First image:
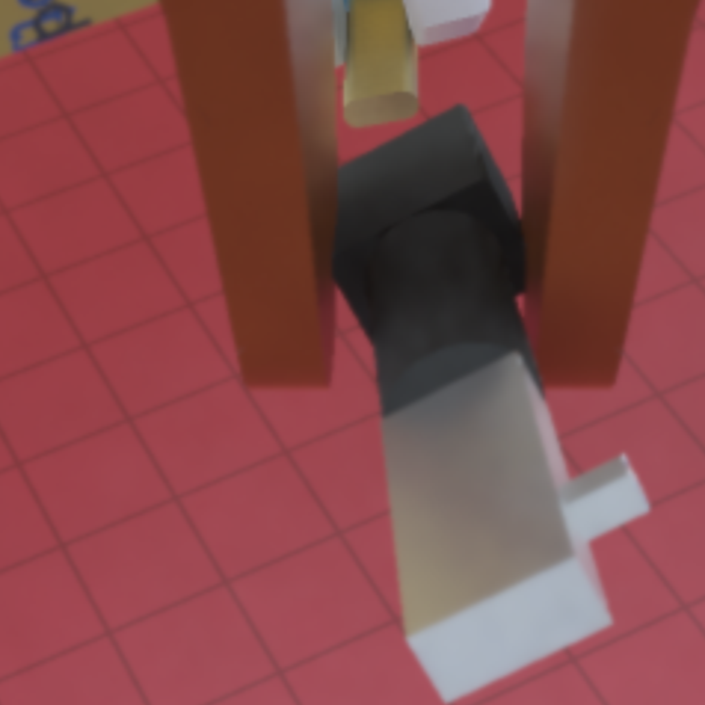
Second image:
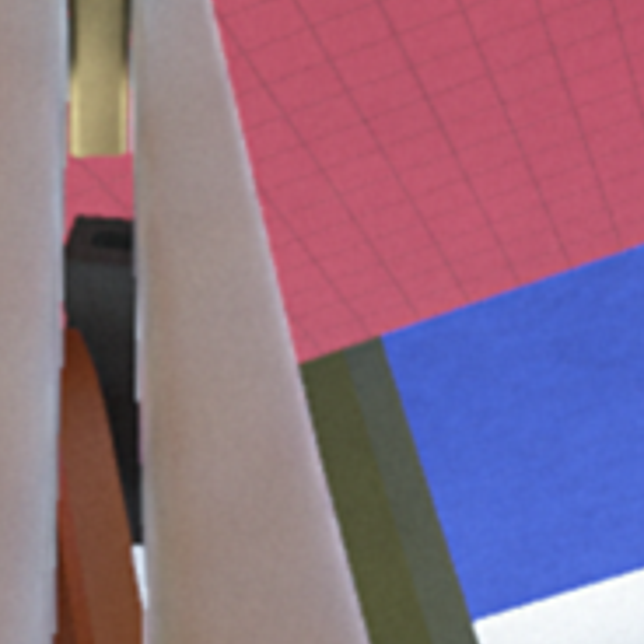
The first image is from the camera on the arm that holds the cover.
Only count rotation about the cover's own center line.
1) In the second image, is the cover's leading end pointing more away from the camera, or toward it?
Toward
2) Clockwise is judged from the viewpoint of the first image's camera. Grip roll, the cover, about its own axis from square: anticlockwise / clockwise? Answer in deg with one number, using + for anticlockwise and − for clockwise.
+27.4
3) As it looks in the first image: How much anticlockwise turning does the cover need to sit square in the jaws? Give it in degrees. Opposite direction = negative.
-27.4
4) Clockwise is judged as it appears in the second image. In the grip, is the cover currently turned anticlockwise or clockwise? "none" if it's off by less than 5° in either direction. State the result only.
Clockwise
